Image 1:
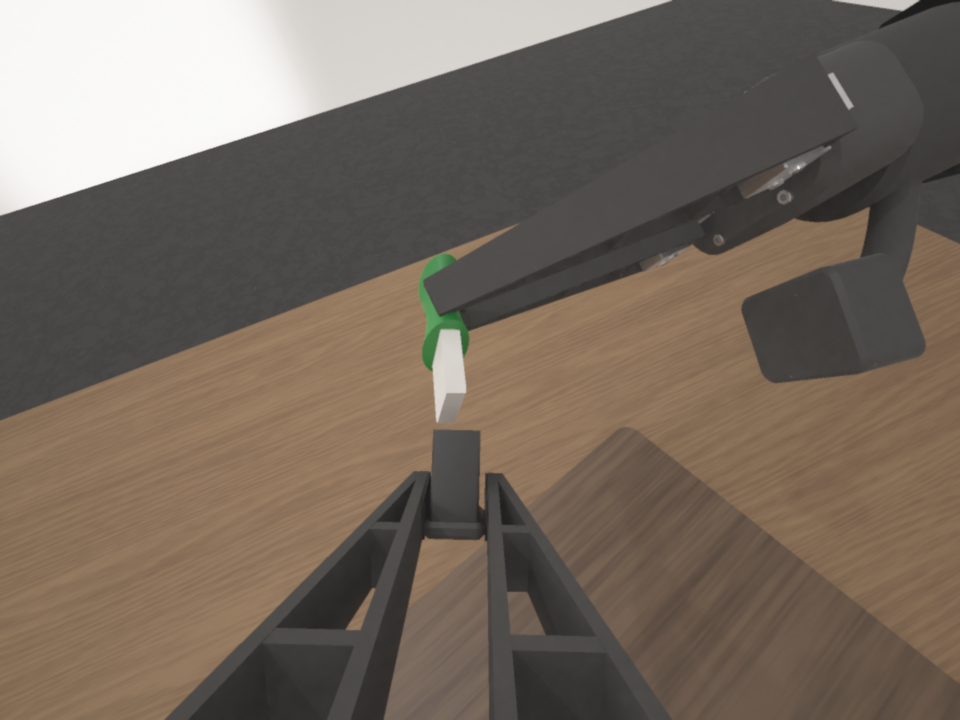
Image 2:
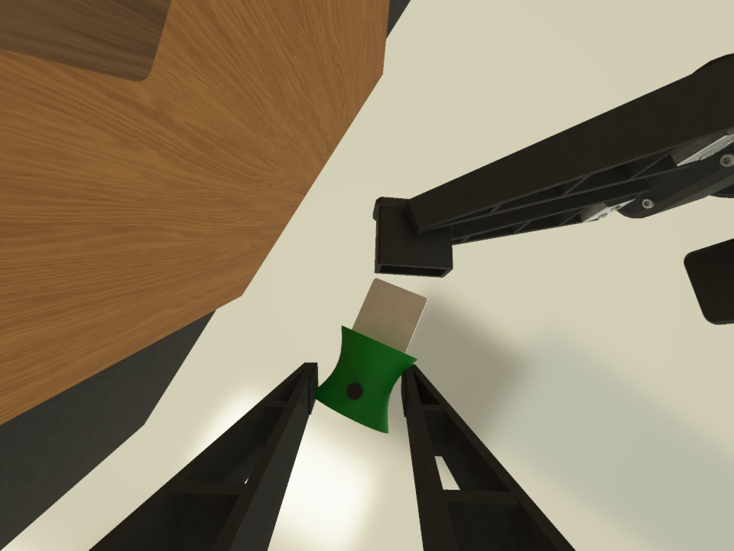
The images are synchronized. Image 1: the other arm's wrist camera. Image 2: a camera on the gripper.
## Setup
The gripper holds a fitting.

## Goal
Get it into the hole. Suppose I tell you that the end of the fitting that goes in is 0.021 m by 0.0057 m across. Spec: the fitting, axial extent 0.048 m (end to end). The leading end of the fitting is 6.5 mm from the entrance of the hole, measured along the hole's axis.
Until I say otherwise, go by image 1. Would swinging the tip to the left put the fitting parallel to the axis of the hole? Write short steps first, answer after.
Tip at (450,408)
30 mm back along its center line: (443,326)
If it were straight, that would be at (453,311)
The difference has a component of 10.8 px to the left
At about 3.14 px/mm, that's 10.8 / 3.14 = 3.4 mm
Its back end leans asin(3.4 / 30) = 7° that way, so its tip points to the right
So: Yes
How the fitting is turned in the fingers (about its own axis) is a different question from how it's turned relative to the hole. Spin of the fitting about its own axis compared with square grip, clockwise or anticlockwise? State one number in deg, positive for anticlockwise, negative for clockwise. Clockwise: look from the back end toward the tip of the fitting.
8
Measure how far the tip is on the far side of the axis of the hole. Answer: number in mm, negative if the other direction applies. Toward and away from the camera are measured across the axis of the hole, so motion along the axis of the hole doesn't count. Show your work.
Image 1: tip at (450,408), hole at (459,430)
Image 2: tip at (401,289), hole at (412,270)
Let g be the gap along the axis, d the offset away from image 1's camera, and s the offset to the right in image 1
s ≈ -2.7 mm
In image 1 it looks 6.4 mm out along the axis: 1.0 g - 0.02 d = 6.4
In image 2 it looks -4.2 mm across the axis (right is positive): -0.99 d + 0.16 s = -4.2
Solving: g = 6.5 mm, d = 3.8 mm
So: 3.8
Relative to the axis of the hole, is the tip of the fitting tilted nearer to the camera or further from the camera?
Nearer
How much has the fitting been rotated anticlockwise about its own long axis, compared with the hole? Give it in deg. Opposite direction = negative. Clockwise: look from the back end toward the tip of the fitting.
13
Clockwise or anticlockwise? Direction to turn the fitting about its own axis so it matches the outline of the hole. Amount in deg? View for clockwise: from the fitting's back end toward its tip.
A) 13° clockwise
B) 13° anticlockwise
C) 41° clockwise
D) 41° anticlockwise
A
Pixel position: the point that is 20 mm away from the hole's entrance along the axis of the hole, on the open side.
(461,361)
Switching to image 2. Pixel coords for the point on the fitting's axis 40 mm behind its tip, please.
(357,390)
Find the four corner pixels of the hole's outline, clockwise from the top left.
(382,265), (447,269), (440,276), (379,272)
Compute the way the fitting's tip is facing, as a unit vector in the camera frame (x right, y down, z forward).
[0.40, -0.90, 0.15]
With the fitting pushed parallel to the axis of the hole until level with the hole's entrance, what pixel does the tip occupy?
(401,272)
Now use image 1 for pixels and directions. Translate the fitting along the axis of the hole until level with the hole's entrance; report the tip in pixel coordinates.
(449,430)
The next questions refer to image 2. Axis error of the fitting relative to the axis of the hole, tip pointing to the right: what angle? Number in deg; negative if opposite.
22
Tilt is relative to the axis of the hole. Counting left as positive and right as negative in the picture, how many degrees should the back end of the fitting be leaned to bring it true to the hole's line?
-22°
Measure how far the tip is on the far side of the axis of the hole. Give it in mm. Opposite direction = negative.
2.1
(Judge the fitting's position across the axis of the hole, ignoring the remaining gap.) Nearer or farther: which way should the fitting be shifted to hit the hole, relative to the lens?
Nearer
